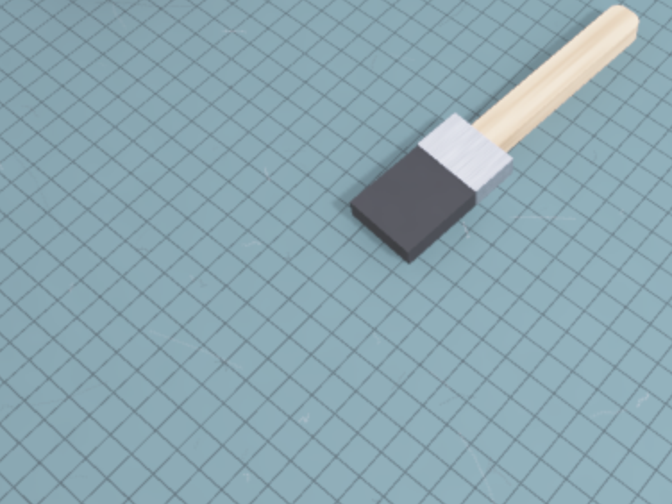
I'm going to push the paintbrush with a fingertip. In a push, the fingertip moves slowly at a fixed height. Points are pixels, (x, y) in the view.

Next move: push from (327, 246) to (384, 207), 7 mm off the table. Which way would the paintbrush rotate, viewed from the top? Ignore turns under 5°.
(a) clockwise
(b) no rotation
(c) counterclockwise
b
